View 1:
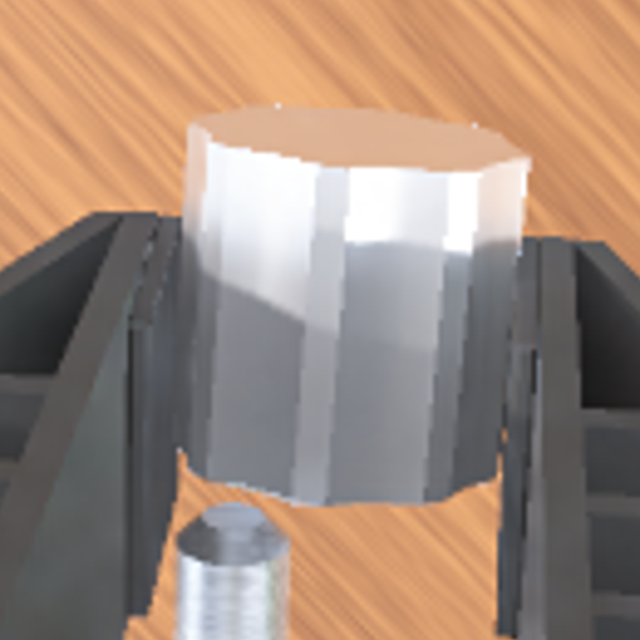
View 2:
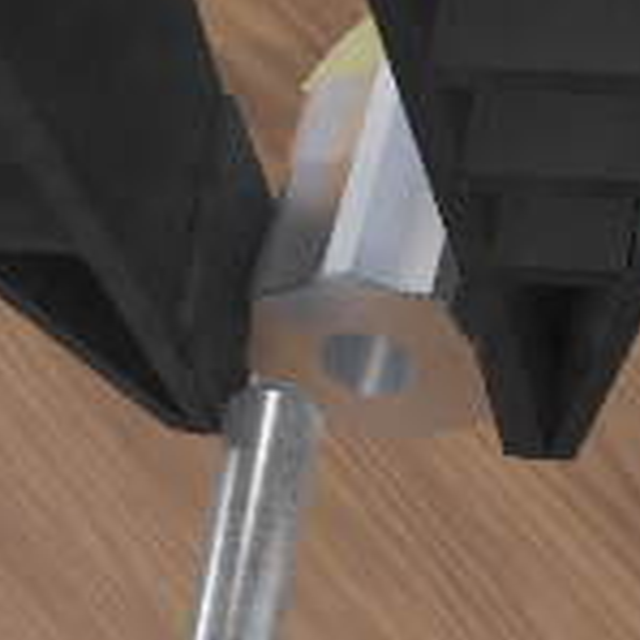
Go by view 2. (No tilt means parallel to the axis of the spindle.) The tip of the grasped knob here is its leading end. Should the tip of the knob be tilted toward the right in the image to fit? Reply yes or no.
yes

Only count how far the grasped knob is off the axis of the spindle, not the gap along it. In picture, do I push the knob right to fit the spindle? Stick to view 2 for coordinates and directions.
No

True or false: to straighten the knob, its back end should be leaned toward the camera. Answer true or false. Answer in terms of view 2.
true
